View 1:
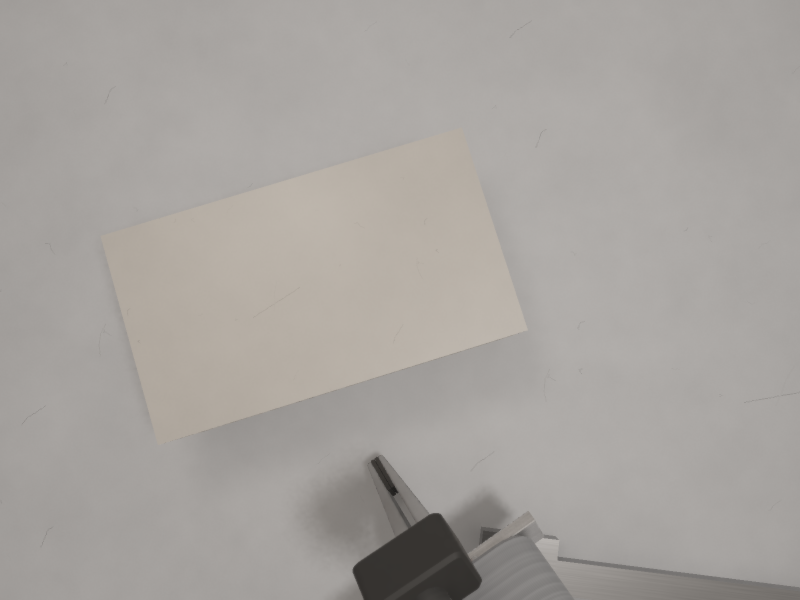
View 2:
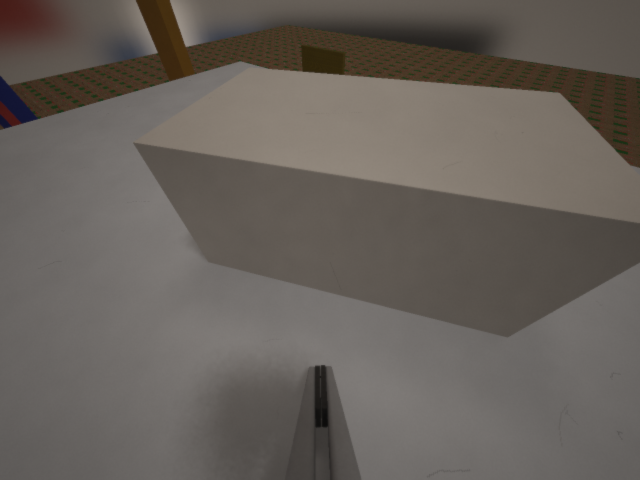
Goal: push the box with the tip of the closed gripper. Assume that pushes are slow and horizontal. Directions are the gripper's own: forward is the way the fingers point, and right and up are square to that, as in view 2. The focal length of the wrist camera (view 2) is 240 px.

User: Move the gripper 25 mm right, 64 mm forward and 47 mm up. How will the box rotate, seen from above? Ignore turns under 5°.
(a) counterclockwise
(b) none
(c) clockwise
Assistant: b

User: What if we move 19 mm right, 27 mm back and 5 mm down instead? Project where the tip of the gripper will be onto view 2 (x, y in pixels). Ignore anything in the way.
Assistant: (378, 444)
